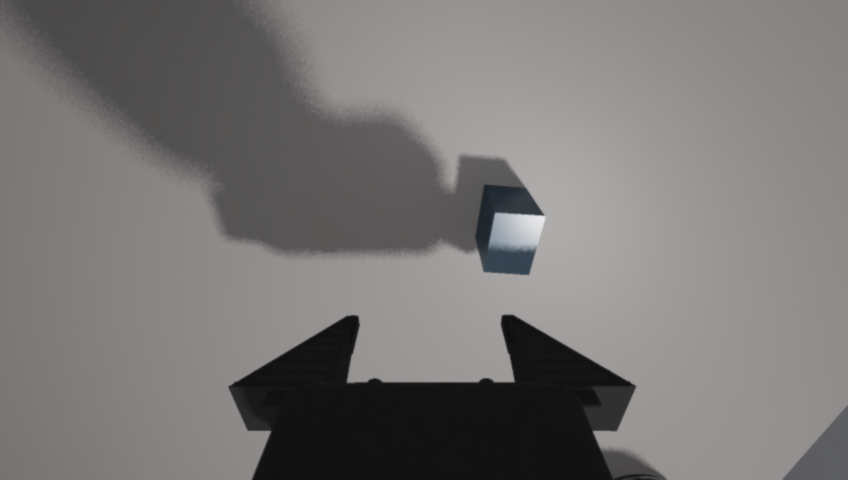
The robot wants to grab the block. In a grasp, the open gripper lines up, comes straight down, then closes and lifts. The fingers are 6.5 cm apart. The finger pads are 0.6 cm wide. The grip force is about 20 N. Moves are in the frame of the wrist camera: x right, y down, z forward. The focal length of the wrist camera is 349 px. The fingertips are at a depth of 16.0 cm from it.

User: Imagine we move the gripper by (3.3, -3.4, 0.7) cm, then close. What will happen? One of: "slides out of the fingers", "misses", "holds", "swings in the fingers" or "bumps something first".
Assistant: holds
